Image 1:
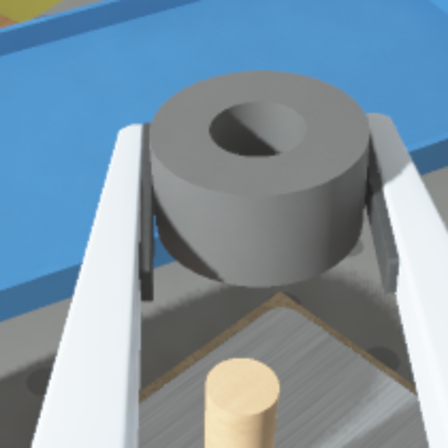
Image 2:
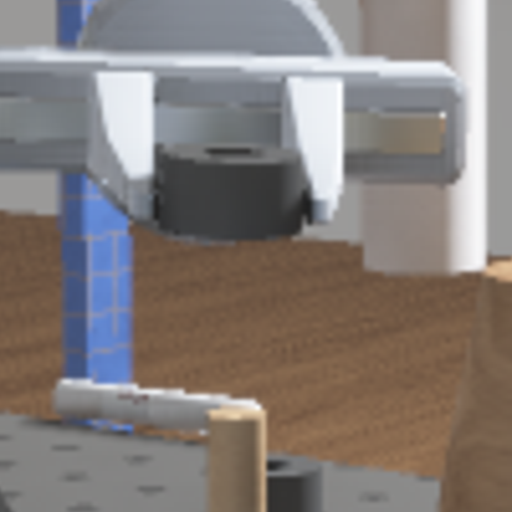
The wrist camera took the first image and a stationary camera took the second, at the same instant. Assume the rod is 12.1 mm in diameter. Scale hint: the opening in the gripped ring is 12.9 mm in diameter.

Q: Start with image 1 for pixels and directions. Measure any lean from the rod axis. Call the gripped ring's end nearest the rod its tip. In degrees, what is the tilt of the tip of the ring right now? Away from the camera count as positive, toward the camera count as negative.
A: -2°
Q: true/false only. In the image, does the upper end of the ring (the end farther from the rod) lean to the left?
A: true
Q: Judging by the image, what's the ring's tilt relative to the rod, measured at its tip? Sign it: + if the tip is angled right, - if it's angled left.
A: 3°
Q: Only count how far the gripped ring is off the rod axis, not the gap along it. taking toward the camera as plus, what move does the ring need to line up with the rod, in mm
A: -0.7 mm
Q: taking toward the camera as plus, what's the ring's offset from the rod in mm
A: +0.7 mm
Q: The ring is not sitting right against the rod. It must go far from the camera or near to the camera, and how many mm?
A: Far from the camera, by 0.7 mm.
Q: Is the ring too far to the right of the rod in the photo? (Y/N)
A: Y
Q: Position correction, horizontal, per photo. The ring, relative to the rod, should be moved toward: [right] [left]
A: Left
